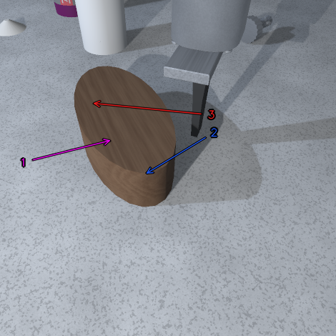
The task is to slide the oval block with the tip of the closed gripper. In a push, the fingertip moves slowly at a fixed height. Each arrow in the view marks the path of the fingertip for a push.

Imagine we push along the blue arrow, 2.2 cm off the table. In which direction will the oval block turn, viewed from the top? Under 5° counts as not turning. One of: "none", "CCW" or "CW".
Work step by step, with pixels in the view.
The push goes from (205, 137) to (147, 173).
In the view, it goes mostly left.
The center of mass is at (123, 128). Projected to the push's height, it's at (122, 123).
The push's line passes below the center of mass.
Pushing left, below the center of mass, turns it clockwise.
Answer: CW
